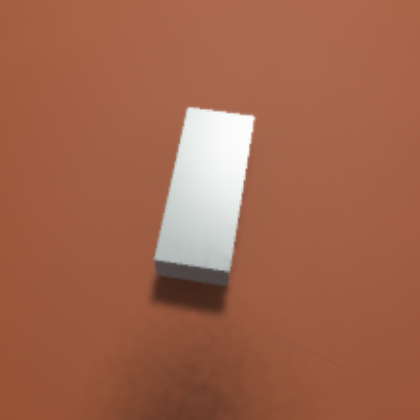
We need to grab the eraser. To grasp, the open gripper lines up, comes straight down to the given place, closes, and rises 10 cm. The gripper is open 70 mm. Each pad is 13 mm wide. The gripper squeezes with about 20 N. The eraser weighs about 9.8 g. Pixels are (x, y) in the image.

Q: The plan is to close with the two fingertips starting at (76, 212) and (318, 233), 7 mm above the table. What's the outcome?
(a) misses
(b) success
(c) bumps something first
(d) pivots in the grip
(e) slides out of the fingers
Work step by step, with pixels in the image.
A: Way in: clear.
The fingers overlap it by 4 mm from their tips.
Width at the pads: 21 mm
Once gripped, the pads press on it head-on.
Weight: about 9.8 g
Center of mass: (207, 193), 11 mm horizontally from the middle of where it's gripped
The pads can hold that.
Answer: b
